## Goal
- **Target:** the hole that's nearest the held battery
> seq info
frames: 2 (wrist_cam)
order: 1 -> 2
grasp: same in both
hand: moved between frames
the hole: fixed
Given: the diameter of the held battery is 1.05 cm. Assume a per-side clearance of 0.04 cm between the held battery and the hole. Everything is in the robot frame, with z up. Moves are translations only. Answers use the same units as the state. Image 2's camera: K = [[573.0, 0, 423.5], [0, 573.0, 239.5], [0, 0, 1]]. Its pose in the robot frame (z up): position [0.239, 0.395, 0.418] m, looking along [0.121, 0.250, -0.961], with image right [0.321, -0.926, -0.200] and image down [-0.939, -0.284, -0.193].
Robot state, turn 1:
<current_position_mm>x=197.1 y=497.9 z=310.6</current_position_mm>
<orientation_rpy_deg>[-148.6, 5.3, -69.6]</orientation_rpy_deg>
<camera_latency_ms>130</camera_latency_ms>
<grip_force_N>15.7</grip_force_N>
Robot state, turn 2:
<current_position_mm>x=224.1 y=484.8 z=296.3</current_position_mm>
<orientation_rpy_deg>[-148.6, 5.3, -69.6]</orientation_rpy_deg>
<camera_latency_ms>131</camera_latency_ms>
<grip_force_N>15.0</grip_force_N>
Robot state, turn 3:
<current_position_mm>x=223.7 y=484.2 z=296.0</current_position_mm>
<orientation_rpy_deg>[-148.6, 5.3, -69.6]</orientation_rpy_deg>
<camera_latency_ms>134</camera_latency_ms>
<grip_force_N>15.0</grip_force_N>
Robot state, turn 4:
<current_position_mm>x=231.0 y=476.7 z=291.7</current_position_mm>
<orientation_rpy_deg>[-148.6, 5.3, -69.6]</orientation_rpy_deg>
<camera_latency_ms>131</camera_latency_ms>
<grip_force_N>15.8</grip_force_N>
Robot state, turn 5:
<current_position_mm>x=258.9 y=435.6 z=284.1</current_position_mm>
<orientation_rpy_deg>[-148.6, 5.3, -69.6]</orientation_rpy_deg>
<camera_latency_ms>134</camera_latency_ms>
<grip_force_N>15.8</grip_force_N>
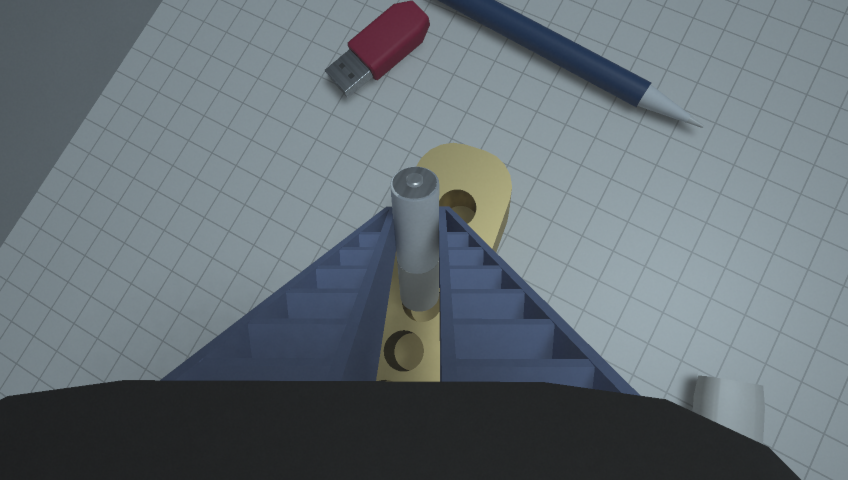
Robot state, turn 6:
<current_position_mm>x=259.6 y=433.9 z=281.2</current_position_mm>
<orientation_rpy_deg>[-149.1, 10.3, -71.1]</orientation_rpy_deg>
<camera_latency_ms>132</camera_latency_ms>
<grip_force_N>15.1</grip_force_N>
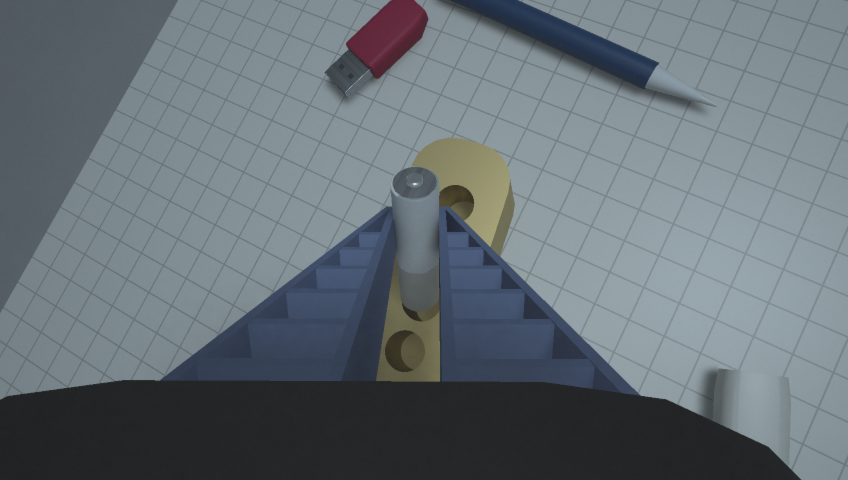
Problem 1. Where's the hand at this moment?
x=259.6 y=433.9 z=281.2
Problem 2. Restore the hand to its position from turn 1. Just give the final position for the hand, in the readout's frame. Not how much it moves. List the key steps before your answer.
Now at x=259.6 y=433.9 z=281.2
Move by x=-62.5 y=64.0 z=29.4
x: 259.6 - 62.5 = 197.1
y: 433.9 + 64.0 = 497.9
z: 281.2 + 29.4 = 310.6
Final answer: x=197.1 y=497.9 z=310.6
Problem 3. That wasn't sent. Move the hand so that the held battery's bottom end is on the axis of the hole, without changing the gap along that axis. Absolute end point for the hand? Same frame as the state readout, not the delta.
x=258.5 y=433.5 z=281.2
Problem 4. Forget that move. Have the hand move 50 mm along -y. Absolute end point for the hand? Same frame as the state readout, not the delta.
x=259.6 y=383.9 z=281.2
